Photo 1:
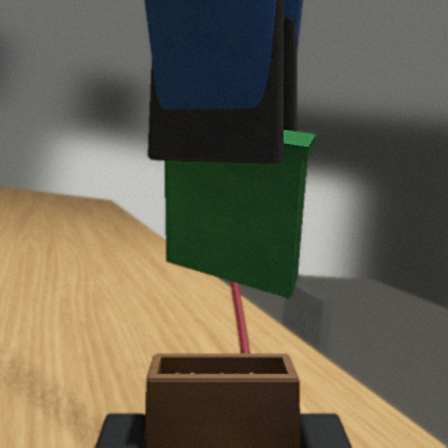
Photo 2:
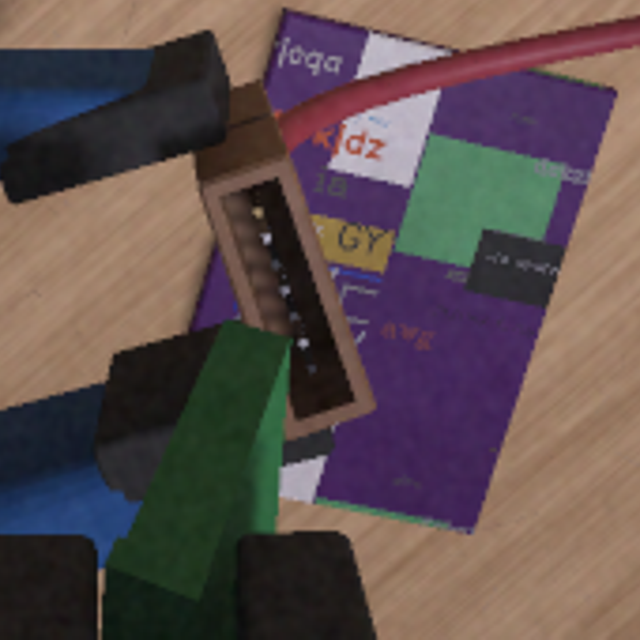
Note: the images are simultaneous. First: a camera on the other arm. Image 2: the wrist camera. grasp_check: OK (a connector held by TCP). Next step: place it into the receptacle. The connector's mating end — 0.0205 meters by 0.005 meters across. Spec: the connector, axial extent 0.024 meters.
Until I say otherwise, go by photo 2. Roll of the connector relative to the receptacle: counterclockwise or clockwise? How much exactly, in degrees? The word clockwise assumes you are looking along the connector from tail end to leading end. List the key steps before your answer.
Across its leading end, its midline runs from (218, 438) to (282, 459)
Matched to the receptacle, that would run from (220, 450) to (280, 446)
So it's rolled about 24° clockwise
=> 24° clockwise
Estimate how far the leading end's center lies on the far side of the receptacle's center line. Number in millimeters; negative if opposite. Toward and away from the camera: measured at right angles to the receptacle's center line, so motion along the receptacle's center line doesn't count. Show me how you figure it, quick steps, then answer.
Photo 2: leading end at (250, 448), receptacle at (287, 298)
Photo 1: leading end at (230, 271), receptacle at (222, 365)
Let g be the gap along the axis, d the offset away from photo 2's camera, and s the offset to the right in photo 2
s ≈ -5.6 mm
In photo 2 it looks 9.0 mm out along the axis: 0.45 g + 0.89 d + 0.05 s = 9.0
In photo 1 it looks 12.7 mm out along the axis: 0.91 g - 0.04 d + 0.42 s = 12.7
Solving: g = 16.6 mm, d = 2.0 mm
=> +2.0
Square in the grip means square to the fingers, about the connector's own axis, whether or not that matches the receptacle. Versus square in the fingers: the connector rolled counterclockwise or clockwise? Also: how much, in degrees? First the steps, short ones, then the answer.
Across its leading end, its midline runs from (218, 438) to (282, 459)
Square in the fingers, that would run from (218, 440) to (282, 457)
So it's rolled about 4° clockwise
=> 4° clockwise
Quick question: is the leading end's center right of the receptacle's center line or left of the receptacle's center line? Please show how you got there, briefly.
Leading end at (250, 448), receptacle at (287, 298)
Gap along the axis ≈ 16.7 mm
Pushed straight in, it lands at (230, 332)
Its miss has a component of 62.5 px left
Scale that way ≈ 11.08 px/mm
Offset = 62.5 / 11.08 = 5.6 mm
=> left
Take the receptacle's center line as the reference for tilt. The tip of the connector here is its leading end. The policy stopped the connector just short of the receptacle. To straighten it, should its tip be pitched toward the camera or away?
Its tip should be pitched away from the camera.
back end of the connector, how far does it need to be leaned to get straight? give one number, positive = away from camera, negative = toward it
-4°
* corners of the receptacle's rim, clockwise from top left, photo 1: (160, 356), (282, 356), (288, 373), (156, 373)
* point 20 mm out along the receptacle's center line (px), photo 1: (221, 242)
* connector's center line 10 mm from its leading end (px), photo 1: (231, 215)
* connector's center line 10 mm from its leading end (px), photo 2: (211, 555)
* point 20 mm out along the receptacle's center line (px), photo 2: (325, 436)
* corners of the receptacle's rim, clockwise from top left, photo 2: (218, 196), (278, 176), (356, 401), (296, 422)
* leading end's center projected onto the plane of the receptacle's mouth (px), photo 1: (230, 383)
